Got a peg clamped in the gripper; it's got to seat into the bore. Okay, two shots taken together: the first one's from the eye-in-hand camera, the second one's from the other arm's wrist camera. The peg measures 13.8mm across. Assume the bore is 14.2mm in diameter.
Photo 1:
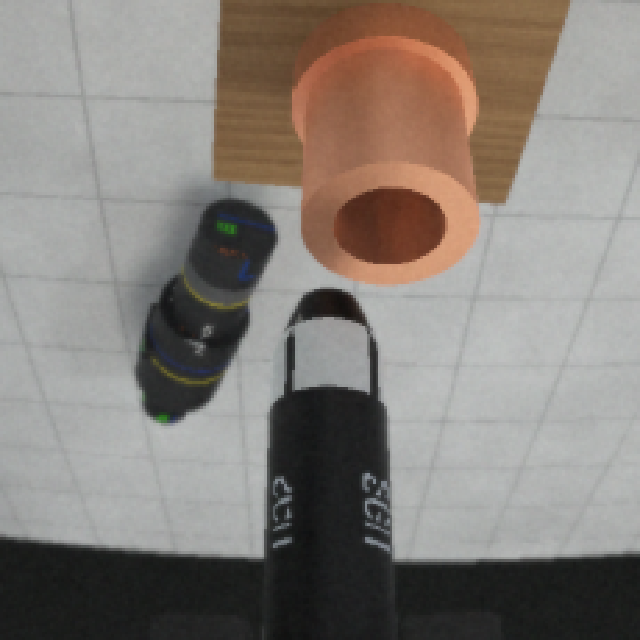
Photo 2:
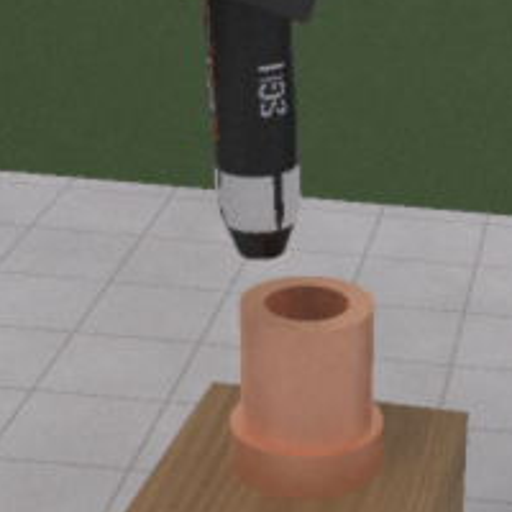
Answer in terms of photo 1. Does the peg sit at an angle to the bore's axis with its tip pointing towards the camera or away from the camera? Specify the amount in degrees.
2° towards
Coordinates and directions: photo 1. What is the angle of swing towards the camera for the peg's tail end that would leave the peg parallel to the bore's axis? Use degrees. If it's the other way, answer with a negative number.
2
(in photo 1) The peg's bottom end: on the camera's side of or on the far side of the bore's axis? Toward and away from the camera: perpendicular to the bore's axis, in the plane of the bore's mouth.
far side
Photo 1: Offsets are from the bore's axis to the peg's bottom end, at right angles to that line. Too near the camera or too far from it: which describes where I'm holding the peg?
Too far from it.
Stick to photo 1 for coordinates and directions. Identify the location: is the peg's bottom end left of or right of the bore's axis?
left
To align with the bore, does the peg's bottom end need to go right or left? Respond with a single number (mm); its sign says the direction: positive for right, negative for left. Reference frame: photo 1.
7.9
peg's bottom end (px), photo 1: (328, 306)
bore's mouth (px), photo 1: (390, 227)
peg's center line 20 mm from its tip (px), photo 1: (328, 446)
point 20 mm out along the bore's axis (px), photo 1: (396, 359)
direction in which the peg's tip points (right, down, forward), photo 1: [-0.03, -0.68, 0.73]
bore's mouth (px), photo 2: (307, 303)
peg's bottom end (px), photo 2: (261, 251)
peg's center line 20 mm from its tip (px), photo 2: (255, 139)
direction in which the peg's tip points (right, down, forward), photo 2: [-0.04, 0.88, 0.47]
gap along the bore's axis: 5.5 mm
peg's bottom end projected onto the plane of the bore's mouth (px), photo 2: (262, 280)
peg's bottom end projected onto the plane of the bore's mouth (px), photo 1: (328, 273)
